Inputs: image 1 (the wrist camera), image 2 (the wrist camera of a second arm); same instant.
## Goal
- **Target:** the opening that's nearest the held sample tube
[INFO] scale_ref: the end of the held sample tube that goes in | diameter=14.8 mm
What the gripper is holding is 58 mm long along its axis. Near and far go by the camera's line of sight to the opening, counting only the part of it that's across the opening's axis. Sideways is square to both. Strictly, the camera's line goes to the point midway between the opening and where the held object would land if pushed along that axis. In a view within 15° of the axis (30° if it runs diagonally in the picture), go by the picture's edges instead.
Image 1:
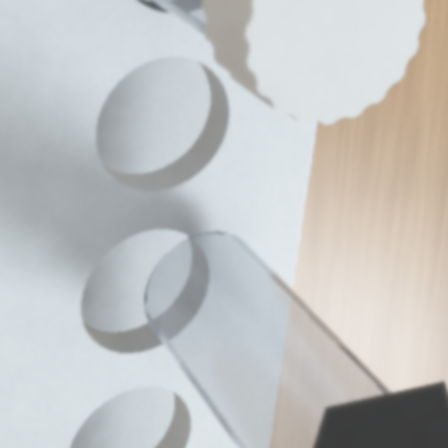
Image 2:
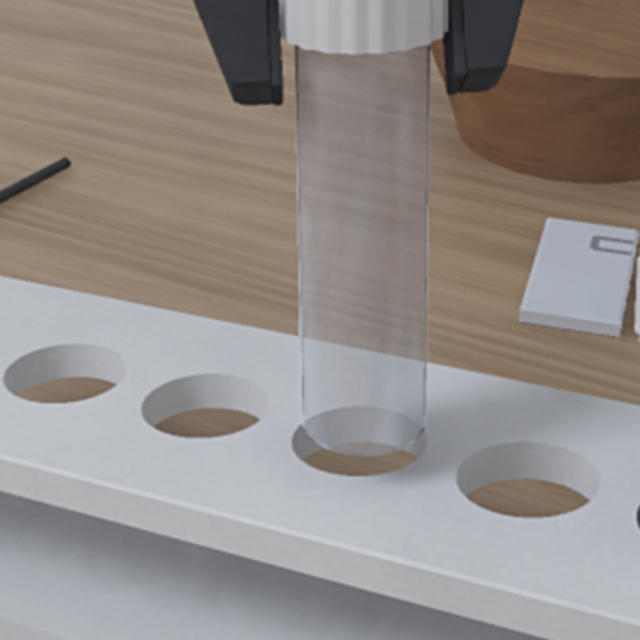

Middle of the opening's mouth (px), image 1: [147, 292]
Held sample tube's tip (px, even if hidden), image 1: [199, 284]
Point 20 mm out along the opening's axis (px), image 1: [220, 382]
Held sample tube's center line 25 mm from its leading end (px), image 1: [298, 402]
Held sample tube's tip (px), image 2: [363, 428]
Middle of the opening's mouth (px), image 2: [359, 440]
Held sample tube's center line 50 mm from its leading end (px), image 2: [362, 23]
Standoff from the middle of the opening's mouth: 5 mm
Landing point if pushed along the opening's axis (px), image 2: [365, 462]
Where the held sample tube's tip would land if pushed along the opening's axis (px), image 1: [182, 265]
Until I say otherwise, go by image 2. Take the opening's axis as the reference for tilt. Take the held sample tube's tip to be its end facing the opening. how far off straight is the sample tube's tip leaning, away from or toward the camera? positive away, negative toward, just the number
-1.8°
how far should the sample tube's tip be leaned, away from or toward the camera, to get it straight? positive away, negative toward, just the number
+1.8°
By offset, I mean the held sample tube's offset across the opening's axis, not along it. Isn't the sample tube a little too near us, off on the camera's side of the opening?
Yes
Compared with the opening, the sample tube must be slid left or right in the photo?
Left
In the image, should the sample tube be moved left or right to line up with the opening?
Left
